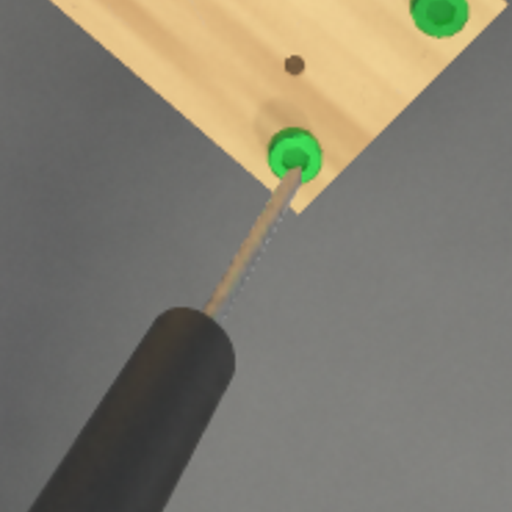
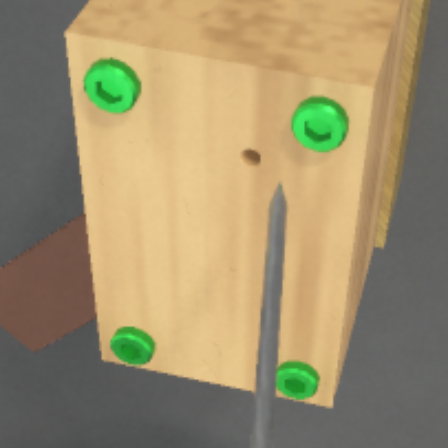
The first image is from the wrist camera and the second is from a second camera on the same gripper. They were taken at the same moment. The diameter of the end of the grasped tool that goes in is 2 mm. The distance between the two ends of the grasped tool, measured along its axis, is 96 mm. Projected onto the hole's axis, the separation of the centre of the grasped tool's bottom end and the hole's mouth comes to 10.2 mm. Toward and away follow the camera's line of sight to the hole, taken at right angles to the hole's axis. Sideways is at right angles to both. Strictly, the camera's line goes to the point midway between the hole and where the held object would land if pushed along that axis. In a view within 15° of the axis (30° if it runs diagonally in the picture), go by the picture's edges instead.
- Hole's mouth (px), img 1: x=294, y=65
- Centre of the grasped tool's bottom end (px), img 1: x=299, y=167
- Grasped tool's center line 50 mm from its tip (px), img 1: x=139, y=438
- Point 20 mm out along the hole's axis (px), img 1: x=304, y=140
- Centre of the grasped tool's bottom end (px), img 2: x=279, y=183
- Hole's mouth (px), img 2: x=250, y=158
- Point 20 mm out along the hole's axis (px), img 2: x=203, y=266
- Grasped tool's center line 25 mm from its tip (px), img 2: x=265, y=386
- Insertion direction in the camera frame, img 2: [0.20, -0.68, 0.70]
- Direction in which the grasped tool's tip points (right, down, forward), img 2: [0.03, -0.85, 0.53]
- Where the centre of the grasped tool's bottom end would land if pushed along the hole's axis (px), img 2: x=300, y=131
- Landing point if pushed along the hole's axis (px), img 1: x=294, y=127

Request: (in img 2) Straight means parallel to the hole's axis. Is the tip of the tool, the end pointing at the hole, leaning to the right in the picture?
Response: No

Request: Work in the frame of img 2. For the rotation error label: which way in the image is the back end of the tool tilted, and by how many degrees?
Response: Right, 13.7°

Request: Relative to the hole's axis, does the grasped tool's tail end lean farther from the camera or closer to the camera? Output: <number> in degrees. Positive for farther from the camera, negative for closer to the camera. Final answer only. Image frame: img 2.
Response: 10.3

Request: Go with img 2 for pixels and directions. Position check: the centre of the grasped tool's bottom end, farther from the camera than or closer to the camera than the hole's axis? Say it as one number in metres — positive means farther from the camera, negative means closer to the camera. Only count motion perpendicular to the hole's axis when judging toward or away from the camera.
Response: -0.0065

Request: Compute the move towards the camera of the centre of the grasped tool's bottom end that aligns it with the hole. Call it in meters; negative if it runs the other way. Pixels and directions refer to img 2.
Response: -0.0065

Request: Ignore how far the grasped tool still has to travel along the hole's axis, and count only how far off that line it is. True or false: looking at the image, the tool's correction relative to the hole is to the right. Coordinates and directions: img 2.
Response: False

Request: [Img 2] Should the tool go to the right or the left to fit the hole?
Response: It should go to the left.
